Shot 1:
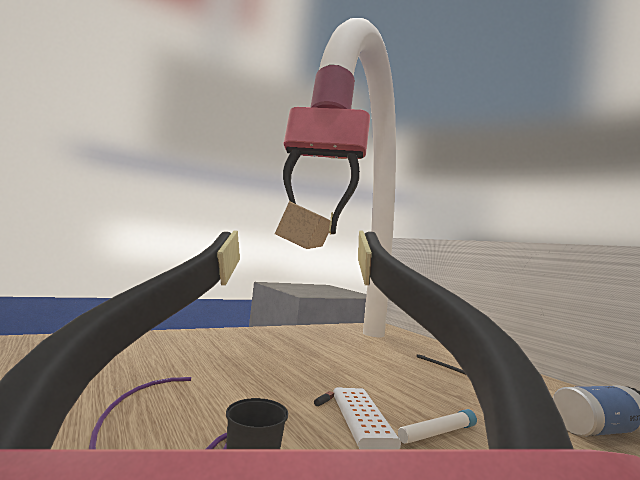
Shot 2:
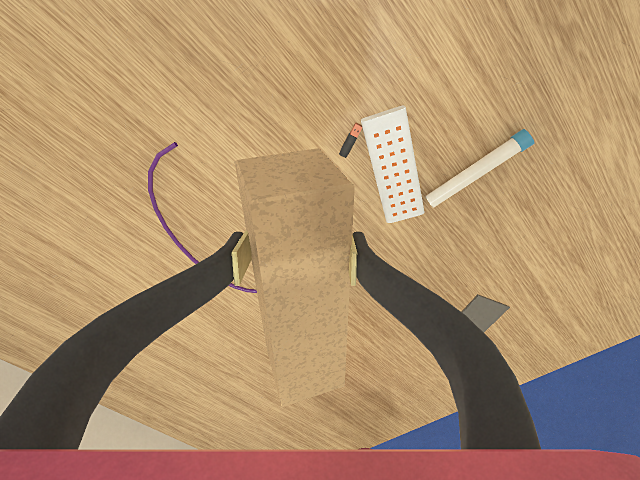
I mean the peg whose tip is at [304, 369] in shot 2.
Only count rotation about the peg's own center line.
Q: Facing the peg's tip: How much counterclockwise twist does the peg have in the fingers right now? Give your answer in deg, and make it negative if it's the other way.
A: -19
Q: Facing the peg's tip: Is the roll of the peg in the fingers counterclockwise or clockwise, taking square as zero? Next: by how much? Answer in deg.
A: Clockwise, 19°
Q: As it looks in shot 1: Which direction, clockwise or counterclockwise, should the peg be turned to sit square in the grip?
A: Counterclockwise
